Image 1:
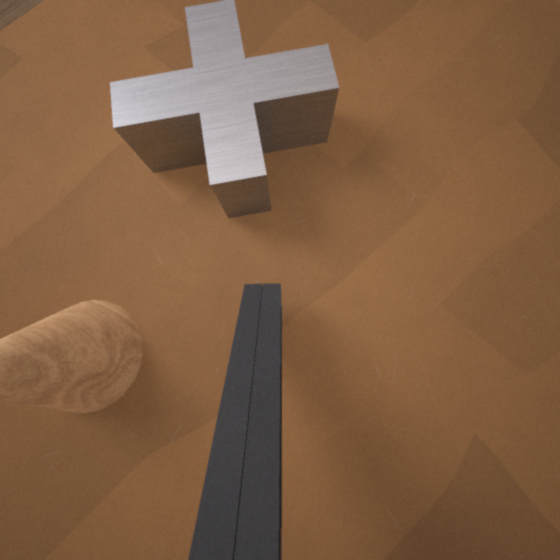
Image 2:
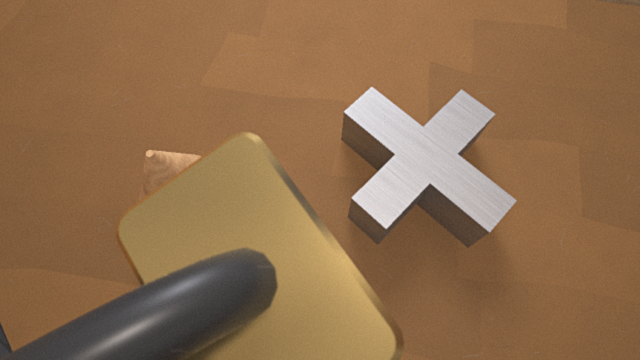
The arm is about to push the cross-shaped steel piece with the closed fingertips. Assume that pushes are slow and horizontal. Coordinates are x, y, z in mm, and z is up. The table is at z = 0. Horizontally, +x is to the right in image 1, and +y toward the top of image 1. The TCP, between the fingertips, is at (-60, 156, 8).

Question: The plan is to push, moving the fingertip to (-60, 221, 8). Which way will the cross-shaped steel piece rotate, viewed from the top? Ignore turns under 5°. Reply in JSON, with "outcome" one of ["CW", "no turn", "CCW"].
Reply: {"outcome": "CCW"}

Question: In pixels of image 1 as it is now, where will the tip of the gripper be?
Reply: (264, 172)

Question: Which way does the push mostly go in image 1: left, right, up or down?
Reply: up
